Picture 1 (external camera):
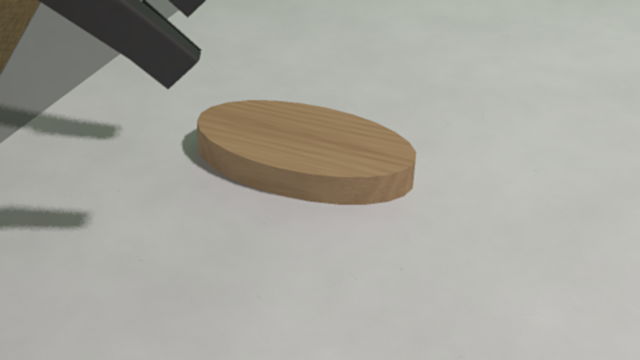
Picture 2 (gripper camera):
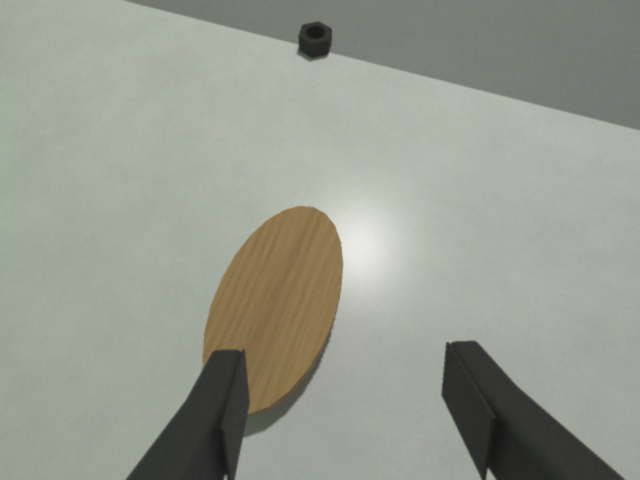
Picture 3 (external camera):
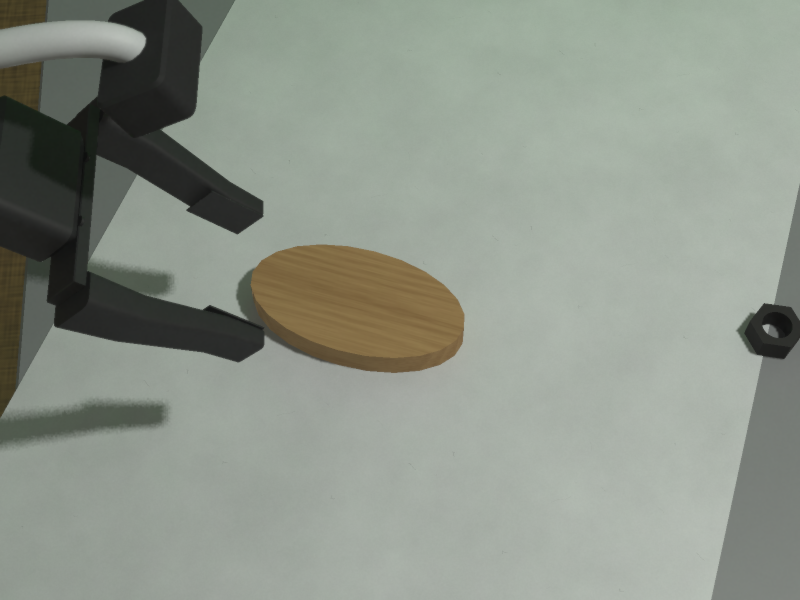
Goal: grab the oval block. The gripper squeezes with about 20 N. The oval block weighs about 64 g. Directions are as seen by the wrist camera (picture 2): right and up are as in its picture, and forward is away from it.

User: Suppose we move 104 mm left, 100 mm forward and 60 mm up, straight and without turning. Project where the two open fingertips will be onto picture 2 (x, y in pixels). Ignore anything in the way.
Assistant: (99, 211) and (209, 208)

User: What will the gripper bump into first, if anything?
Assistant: Nothing

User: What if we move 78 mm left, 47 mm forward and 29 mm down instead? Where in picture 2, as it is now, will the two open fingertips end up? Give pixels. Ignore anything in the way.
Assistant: (90, 404) and (233, 399)

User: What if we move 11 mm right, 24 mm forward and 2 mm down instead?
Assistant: (287, 359) and (450, 353)

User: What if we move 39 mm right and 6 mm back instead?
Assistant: (372, 383) and (577, 375)

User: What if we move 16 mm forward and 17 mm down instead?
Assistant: (255, 407) and (429, 400)

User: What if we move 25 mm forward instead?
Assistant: (259, 353) and (422, 347)

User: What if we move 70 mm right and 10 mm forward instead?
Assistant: (456, 365) and (634, 359)

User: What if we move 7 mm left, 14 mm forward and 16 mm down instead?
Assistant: (236, 407) and (412, 400)
